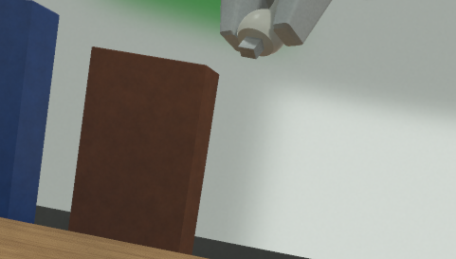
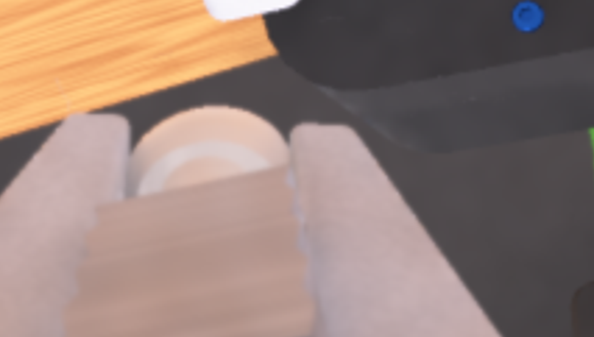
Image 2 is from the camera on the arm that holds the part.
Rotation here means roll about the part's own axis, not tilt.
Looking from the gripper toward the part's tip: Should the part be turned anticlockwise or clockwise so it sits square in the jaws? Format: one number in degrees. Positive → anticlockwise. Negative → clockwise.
-16
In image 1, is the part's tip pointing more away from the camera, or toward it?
toward
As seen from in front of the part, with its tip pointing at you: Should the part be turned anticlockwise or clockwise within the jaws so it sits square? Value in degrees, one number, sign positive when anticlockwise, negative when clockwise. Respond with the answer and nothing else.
16
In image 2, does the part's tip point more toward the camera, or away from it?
away
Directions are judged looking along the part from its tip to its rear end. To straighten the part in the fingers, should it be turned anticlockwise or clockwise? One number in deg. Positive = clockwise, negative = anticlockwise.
-16
